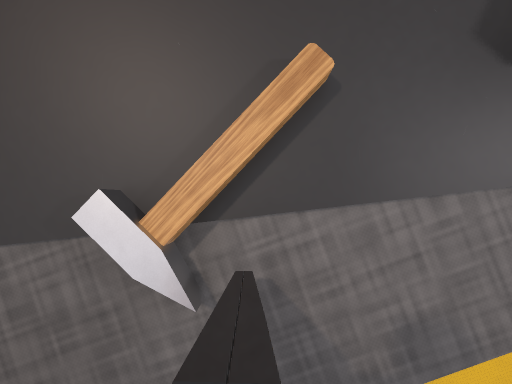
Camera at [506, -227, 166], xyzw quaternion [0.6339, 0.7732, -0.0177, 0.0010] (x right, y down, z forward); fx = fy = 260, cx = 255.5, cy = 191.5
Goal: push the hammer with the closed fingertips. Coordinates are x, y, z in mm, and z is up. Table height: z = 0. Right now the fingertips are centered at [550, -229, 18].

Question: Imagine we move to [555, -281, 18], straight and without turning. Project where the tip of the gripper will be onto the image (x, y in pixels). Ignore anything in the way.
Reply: [154, 264]

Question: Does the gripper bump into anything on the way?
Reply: Yes
